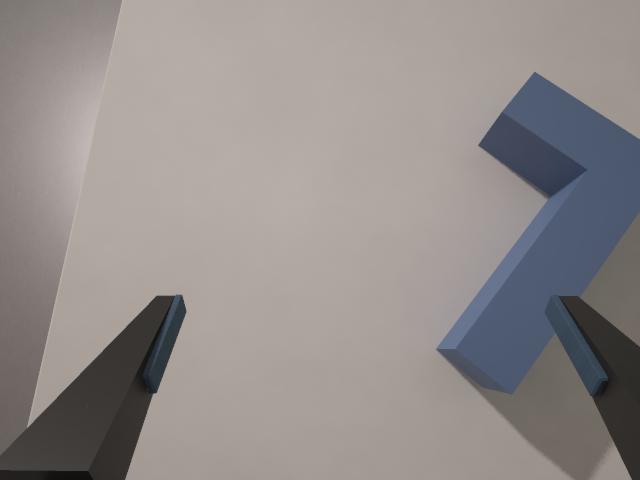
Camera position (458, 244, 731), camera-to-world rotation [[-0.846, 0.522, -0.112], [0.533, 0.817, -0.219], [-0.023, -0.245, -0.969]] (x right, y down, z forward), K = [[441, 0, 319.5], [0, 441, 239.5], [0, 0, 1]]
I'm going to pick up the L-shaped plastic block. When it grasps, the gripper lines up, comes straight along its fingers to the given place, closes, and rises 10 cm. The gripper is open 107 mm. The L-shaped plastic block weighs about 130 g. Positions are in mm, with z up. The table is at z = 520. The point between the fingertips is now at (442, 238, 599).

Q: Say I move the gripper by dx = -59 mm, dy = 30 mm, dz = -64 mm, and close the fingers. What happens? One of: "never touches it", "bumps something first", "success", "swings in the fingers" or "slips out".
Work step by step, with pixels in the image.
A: Open fingertips: (380, 304) and (627, 305)
Their height above the table: 15 mm
Way in: clear.
The fingers overlap it by 32 mm from their tips.
Width at the pads: 49 mm
Once gripped, the pads press on it head-on.
Weight: about 130 g
Center of mass: (548, 225)
The pads can hold that.
Answer: success

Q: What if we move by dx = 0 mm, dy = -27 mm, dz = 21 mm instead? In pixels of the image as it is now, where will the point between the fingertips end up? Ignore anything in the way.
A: (314, 209)

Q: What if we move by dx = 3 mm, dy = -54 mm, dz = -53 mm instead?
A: (281, 215)

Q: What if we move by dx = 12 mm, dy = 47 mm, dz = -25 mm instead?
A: (409, 453)

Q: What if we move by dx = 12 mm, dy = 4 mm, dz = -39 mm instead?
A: (335, 339)
